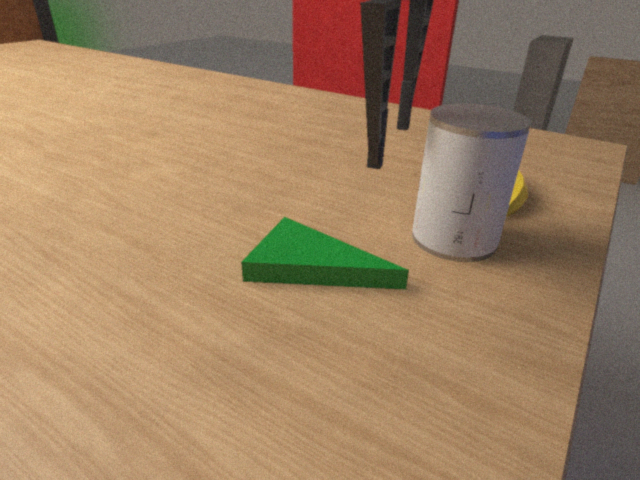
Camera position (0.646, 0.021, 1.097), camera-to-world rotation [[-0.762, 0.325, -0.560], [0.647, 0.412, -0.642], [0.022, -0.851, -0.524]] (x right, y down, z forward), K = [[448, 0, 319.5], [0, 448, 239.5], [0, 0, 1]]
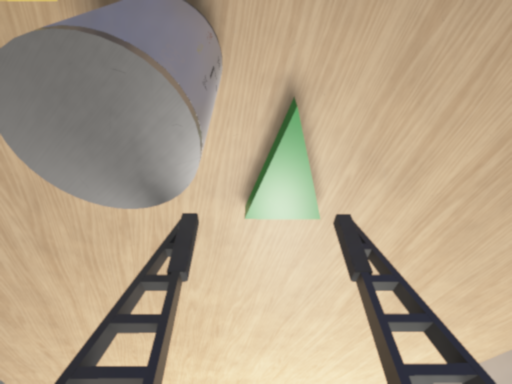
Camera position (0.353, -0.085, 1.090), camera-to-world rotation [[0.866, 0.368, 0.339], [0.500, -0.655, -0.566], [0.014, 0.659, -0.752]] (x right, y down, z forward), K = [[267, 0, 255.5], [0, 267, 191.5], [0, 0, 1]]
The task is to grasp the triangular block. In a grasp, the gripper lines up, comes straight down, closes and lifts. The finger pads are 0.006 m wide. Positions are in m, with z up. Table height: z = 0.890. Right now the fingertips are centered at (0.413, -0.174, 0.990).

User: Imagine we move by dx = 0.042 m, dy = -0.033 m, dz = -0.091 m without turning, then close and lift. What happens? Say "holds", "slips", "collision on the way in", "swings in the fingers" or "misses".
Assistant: holds
